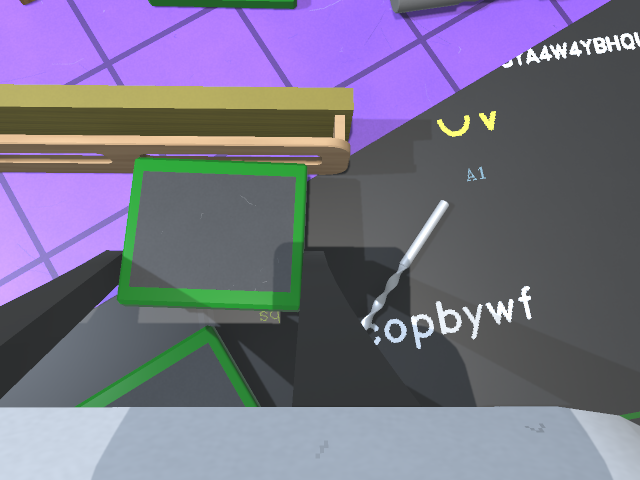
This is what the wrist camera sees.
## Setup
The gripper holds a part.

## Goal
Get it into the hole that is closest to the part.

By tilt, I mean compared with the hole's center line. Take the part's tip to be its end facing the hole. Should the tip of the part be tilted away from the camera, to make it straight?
No
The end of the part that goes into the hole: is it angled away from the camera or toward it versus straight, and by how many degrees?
Away from the camera, 5°
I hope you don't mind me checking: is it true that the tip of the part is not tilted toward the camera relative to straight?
Yes
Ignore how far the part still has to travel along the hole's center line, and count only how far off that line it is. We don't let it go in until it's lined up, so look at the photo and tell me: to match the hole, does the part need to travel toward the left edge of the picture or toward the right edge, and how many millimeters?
Toward the right edge, 3 mm
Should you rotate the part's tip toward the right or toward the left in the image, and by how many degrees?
Toward the left, 3°
